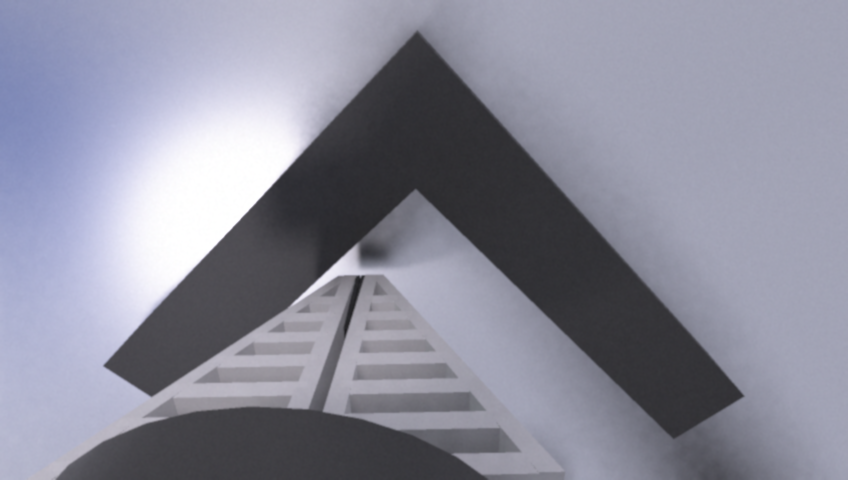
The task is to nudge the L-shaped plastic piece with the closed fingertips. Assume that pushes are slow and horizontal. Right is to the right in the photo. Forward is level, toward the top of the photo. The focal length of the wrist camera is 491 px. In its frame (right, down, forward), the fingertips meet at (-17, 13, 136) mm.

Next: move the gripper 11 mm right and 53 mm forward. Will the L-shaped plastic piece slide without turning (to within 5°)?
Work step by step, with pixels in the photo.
The push goes from (361, 286) to (396, 87).
In the photo, it goes mostly up.
The center of mass is at (432, 261).
The push's line passes left of the center of mass.
Pushing up, left of the center of mass, turns it clockwise.
Answer: No.

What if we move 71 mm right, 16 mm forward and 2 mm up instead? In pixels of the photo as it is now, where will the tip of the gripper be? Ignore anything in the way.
(631, 234)
